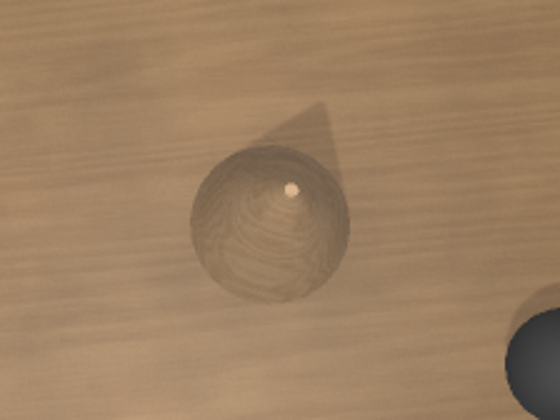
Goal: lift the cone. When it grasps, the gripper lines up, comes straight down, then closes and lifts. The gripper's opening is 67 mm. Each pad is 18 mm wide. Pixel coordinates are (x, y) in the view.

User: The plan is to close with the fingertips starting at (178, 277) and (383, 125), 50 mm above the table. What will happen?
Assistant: It's held firmly, and lifts cleanly.
